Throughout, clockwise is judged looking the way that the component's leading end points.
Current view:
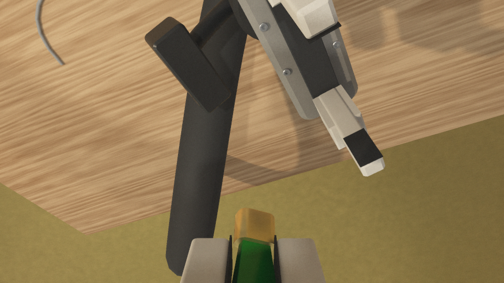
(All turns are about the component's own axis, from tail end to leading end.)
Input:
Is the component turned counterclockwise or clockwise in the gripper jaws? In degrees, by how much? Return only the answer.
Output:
clockwise, 23.8 deg

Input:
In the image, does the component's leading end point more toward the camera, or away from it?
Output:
away
